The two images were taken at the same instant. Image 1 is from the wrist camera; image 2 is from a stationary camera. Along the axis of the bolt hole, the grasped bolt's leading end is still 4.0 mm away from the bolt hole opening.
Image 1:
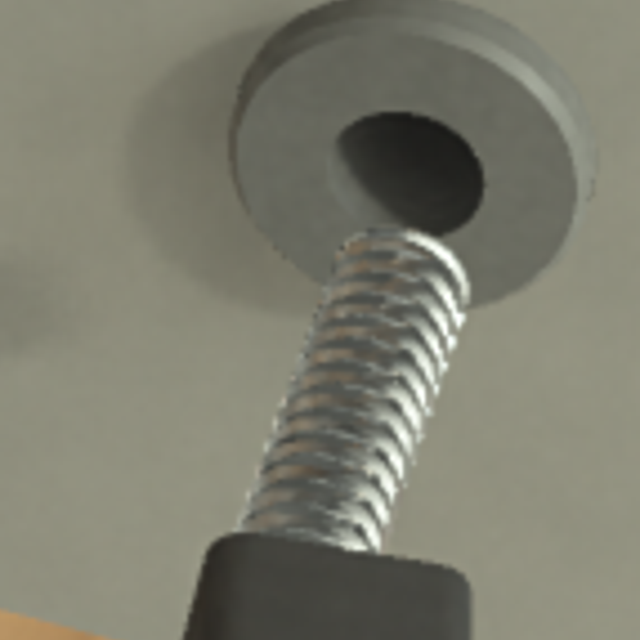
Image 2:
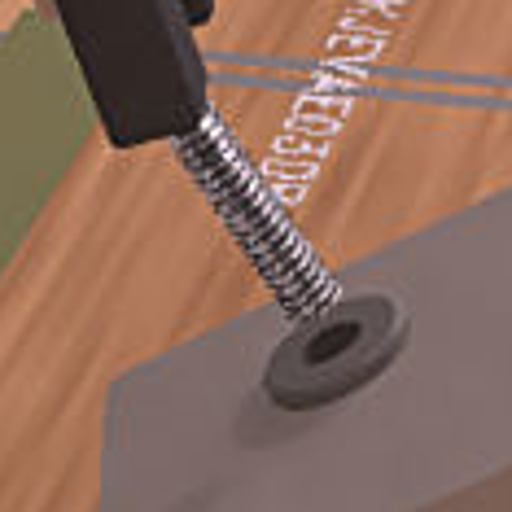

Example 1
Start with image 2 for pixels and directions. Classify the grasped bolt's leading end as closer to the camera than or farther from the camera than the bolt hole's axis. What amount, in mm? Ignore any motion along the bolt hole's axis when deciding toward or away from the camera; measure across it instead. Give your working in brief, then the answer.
Image 2: tip at [316, 305], bolt hole at [330, 342]
Image 1: tip at [403, 276], bolt hole at [405, 176]
Let g be the gap along the axis, d the offset away from image 2's camera, and s the offset to the right in image 2
s ≈ 0.6 mm
In image 2 it looks 3.1 mm out along the axis: 0.9 g + 0.43 d = 3.1
In image 1 it looks 3.3 mm out along the axis: 0.63 g - 0.75 d - 0.21 s = 3.3
Solving: g = 4.0 mm, d = -1.2 mm
Answer: Closer, 1.2 mm
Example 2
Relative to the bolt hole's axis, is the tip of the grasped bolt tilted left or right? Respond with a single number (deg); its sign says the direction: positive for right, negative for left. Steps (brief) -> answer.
Tip at [316, 305]
10 mm back along its center line: [253, 214]
If it were straight, that would be at [258, 209]
The difference has a component of 6.8 px left
At about 12.44 px/mm, that's 6.8 / 12.44 = 0.5 mm
Its rear end leans asin(0.5 / 10) = 3° that way, so its tip points right
Answer: 3
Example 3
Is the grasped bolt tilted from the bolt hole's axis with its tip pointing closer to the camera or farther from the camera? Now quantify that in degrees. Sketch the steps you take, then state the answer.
If it were straight, the grasped bolt would be seen about 65° from end-on
It's seen about 64° from end-on
Its rear end leans 65 - 64 = 1° closer to the camera, so its tip points farther from the camera
Answer: Farther, 1 degree
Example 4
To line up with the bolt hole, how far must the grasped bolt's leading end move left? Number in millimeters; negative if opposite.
0.6
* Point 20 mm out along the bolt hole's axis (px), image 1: [293, 564]
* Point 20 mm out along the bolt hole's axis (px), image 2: [213, 149]
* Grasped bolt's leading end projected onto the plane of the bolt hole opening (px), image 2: [340, 344]
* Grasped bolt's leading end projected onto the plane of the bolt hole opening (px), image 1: [423, 204]
